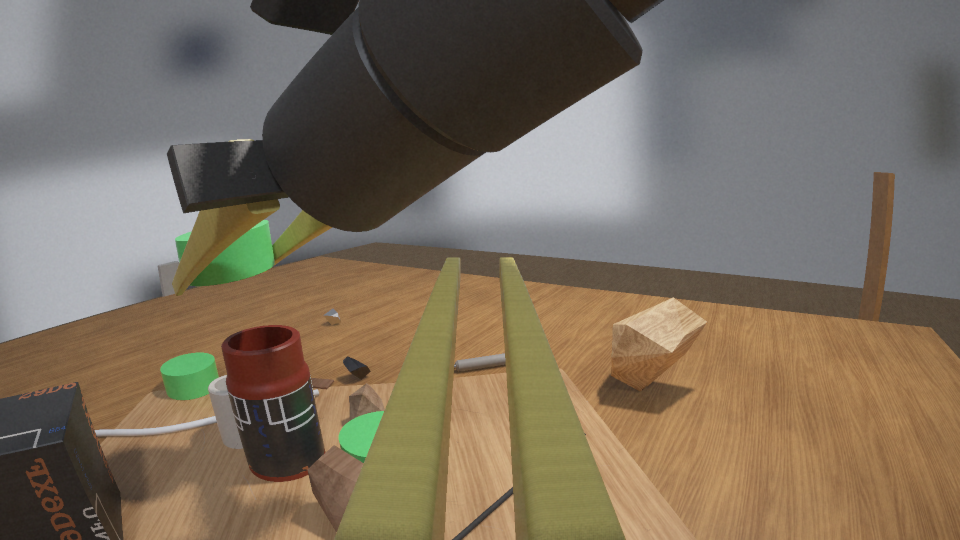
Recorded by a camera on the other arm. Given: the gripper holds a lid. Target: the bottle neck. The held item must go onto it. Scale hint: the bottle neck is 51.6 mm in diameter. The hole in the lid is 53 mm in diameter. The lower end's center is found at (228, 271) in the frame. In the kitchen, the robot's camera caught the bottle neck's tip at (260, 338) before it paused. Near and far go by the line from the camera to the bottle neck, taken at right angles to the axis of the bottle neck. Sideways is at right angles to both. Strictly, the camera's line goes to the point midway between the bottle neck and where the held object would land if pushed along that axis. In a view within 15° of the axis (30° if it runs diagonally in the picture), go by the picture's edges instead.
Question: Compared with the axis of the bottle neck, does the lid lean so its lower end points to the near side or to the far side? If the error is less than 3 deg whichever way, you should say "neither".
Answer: neither

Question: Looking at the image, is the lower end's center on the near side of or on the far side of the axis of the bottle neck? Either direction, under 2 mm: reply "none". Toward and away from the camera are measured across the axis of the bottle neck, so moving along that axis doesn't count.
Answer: near side

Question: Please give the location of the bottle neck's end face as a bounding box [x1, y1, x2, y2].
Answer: [222, 325, 297, 353]

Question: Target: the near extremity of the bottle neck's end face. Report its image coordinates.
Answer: (263, 351)

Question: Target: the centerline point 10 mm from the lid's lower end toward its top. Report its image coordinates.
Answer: (225, 254)

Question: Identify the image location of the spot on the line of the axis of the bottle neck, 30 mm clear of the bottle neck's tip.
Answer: (252, 291)

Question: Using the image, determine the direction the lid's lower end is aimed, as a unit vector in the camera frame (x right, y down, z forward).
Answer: [0.06, 0.96, 0.27]

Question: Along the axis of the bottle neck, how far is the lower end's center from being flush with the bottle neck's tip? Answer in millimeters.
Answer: 45.7 mm

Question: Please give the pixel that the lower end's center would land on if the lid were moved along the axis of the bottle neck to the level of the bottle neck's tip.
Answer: (241, 345)
